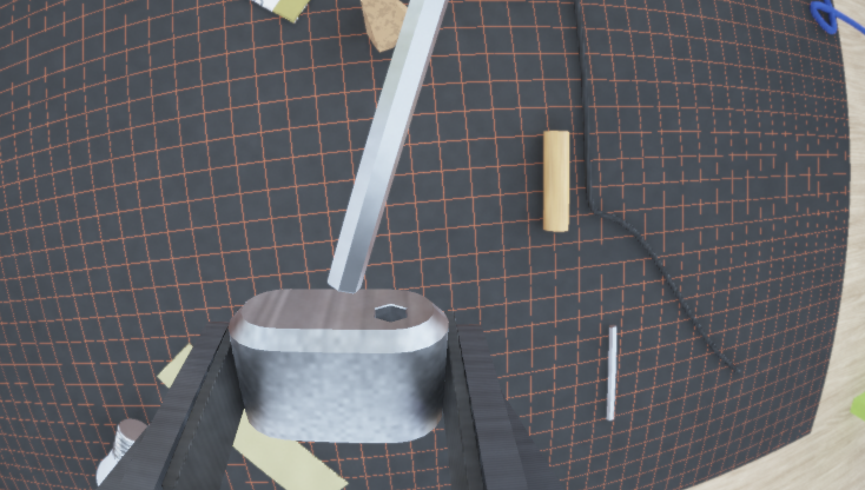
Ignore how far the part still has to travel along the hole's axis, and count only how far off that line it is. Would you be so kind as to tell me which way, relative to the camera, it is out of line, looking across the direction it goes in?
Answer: Toward the camera
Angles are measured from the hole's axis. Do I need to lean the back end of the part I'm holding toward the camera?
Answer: Yes.
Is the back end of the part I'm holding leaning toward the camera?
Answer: No.
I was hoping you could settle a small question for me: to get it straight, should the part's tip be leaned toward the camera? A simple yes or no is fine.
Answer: No
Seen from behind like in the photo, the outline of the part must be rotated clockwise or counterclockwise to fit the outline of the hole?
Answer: counterclockwise
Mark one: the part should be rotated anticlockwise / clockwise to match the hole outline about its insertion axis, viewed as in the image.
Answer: anticlockwise
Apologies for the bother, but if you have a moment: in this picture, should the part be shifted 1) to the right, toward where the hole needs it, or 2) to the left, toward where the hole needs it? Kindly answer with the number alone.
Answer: 1
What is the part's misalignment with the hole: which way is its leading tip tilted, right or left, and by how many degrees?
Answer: Left, 17 degrees
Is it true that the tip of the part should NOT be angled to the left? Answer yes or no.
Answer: yes
